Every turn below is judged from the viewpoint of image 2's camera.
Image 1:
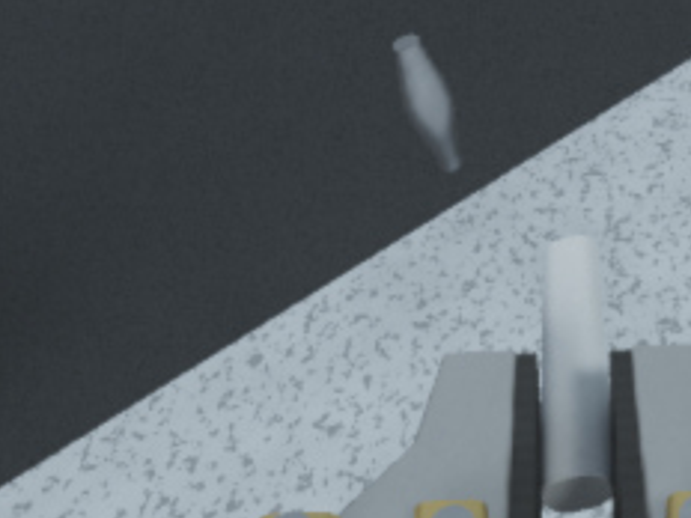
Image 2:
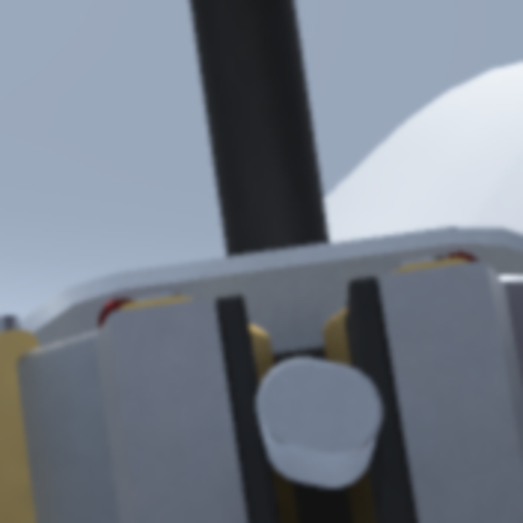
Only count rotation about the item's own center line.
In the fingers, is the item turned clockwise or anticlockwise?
Clockwise
